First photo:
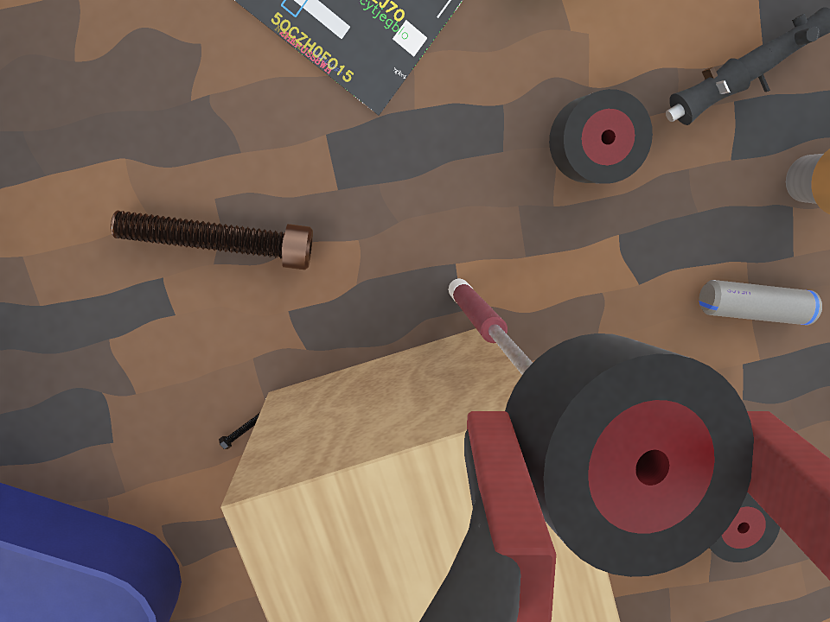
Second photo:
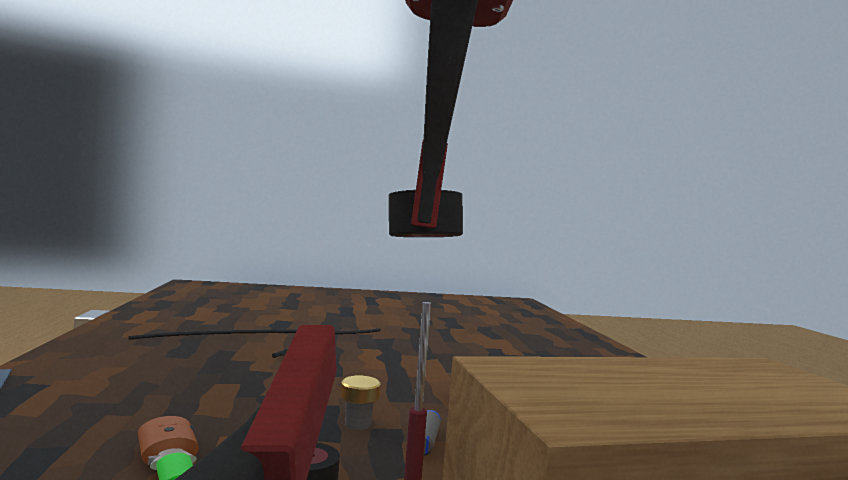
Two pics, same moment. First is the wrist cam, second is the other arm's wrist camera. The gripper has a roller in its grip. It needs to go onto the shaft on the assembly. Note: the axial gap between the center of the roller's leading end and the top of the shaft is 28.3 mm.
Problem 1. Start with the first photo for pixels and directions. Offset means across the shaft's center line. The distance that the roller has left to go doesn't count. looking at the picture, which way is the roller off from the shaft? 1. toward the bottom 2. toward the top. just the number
2
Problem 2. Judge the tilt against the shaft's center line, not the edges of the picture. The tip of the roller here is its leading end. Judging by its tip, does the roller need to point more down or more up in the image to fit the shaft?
up
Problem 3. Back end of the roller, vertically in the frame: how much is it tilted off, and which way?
4.8°, up
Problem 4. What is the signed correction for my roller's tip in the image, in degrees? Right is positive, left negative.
6.4°
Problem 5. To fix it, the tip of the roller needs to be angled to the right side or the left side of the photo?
It needs to be angled to the right side.
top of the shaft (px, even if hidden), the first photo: (541, 385)
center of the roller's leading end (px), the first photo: (591, 427)
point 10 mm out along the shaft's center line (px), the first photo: (556, 402)
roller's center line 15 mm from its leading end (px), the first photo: (642, 461)
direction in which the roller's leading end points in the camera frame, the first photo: [-0.19, -0.13, 0.97]
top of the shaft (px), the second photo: (426, 302)
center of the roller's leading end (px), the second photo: (425, 235)
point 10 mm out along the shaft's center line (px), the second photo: (428, 279)
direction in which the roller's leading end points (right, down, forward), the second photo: [0.00, 1.00, -0.06]
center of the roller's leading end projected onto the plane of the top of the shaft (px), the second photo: (420, 302)
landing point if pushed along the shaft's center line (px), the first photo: (541, 373)
